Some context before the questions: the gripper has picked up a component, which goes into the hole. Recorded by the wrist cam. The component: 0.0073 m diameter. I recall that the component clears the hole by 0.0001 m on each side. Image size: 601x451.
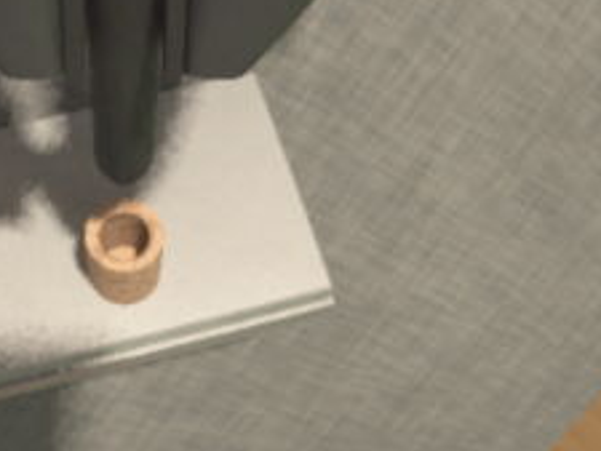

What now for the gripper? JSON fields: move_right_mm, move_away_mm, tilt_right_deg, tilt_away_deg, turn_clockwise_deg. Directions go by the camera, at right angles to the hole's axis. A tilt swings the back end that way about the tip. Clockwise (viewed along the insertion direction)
{"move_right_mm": 0.0, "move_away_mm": 0.0, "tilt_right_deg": 0, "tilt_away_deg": 0, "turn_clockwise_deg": 0}
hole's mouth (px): (124, 234)
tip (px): (124, 171)
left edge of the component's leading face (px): (107, 171)
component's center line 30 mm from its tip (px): (124, 37)
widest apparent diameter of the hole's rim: 52 px
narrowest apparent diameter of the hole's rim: 47 px
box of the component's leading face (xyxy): [107, 156, 140, 185]
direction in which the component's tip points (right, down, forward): [0.01, 0.39, 0.92]
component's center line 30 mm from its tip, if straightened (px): (123, 37)
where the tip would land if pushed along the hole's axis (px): (124, 234)
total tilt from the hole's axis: 0°
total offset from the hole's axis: 0.0 mm
